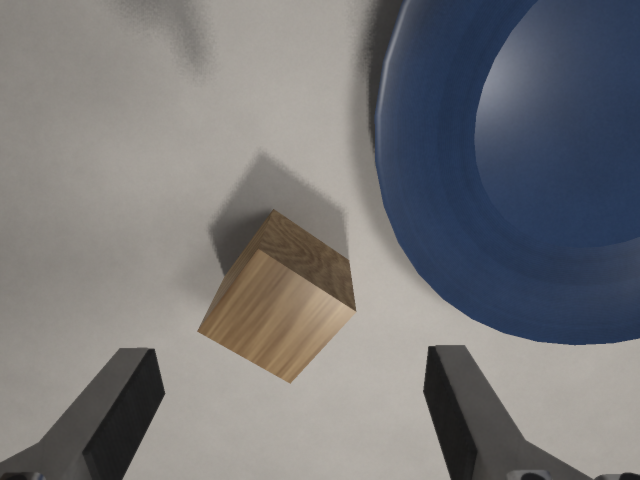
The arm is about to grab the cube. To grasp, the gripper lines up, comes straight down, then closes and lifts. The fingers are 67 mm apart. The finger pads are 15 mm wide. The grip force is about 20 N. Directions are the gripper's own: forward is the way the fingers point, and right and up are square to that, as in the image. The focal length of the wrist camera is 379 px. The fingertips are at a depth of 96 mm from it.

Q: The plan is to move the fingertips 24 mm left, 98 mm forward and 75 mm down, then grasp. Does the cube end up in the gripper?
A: No

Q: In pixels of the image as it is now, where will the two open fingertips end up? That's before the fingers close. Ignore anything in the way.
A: (210, 351) and (328, 350)

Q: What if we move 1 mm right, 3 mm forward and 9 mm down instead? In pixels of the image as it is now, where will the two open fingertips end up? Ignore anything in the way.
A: (176, 389) and (424, 387)

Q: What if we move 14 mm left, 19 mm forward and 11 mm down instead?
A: (145, 356) and (361, 354)

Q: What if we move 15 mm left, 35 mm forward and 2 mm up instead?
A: (156, 293) and (354, 291)

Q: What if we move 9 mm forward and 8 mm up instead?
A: (168, 324) and (419, 321)
